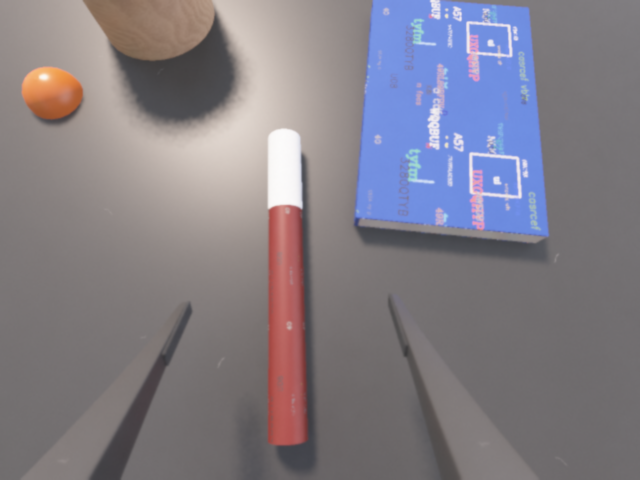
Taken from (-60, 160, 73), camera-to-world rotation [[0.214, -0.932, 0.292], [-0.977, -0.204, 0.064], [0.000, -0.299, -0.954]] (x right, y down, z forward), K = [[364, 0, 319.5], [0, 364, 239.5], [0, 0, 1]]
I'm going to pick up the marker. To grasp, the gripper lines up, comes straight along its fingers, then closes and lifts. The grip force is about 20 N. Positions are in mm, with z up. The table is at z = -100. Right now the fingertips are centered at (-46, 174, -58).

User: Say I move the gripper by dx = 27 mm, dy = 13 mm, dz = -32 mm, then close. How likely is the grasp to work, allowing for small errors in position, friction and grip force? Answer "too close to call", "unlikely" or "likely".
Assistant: too close to call
